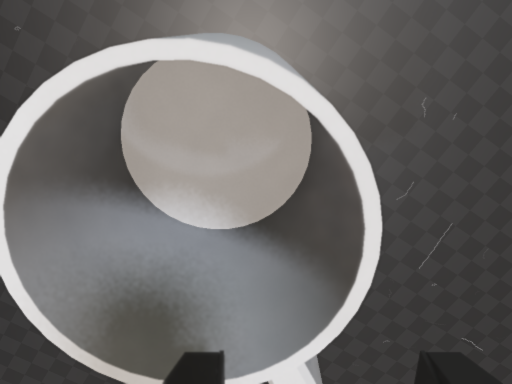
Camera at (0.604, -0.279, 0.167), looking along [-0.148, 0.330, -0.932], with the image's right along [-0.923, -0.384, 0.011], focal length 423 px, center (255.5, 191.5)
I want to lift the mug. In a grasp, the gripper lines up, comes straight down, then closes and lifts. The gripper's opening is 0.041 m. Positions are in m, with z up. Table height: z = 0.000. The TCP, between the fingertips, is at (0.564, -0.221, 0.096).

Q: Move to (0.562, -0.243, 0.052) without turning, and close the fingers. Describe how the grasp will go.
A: It's held firmly, and lifts cleanly.

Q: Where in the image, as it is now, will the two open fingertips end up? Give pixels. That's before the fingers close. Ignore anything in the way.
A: (267, 207) and (405, 207)

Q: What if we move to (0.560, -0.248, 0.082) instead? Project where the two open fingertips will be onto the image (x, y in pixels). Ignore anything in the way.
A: (287, 241) and (469, 242)

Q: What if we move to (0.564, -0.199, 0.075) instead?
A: (200, 371) and (347, 370)
